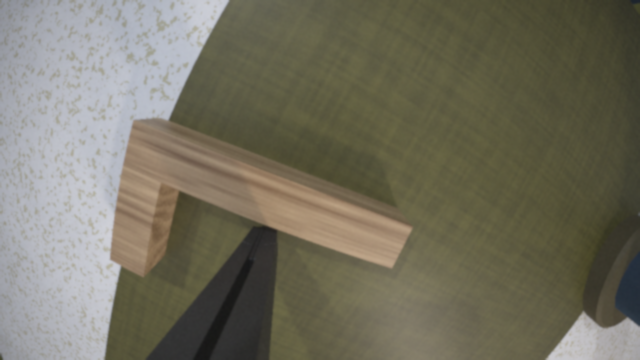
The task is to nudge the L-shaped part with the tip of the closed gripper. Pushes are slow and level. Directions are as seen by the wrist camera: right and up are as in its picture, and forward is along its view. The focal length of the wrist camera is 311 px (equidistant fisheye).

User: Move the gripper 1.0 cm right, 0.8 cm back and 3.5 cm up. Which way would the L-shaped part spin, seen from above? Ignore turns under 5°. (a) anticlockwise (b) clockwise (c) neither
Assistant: a

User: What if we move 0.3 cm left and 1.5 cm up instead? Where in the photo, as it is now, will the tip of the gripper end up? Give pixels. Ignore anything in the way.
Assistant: (258, 205)

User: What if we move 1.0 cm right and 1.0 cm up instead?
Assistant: (287, 216)

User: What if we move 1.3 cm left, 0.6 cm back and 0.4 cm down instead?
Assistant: (235, 250)

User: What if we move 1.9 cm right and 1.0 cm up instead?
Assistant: (310, 216)
